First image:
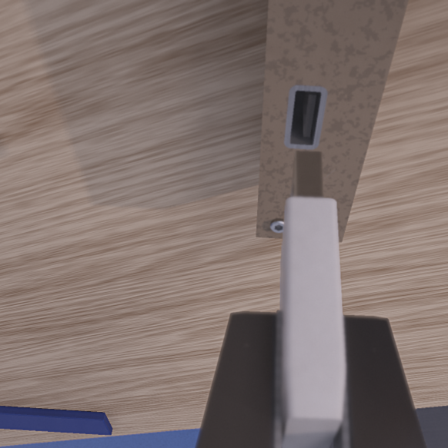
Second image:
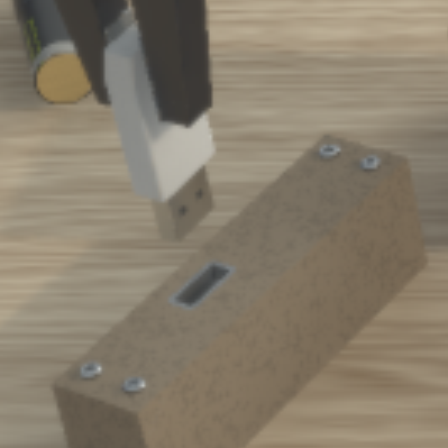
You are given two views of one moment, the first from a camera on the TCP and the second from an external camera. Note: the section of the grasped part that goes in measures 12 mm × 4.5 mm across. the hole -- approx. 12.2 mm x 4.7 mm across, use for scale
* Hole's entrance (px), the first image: x=304, y=119
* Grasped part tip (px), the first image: x=305, y=176
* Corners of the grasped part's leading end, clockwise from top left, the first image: x=294, y=149, x=322, y=150, x=314, y=200, x=290, y=199
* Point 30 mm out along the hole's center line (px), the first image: x=305, y=244
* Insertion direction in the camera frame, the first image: [0.04, -0.84, 0.54]
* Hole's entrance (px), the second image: x=202, y=285
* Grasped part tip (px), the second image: x=187, y=223
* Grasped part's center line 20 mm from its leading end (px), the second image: x=167, y=140
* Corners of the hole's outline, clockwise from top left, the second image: x=173, y=300, x=212, y=264, x=230, y=270, x=191, y=306
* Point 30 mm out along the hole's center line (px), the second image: x=172, y=160
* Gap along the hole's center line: 15 mm
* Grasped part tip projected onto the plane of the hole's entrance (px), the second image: x=202, y=285
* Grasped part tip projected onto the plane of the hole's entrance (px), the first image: x=305, y=119
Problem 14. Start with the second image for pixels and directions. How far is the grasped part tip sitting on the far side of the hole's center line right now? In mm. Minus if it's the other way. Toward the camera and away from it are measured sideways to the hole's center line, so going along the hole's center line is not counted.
0
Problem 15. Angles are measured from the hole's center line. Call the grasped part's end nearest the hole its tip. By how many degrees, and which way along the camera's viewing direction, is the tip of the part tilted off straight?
2° away from the camera
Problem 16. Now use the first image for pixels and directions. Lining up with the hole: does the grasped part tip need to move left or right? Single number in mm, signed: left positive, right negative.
0
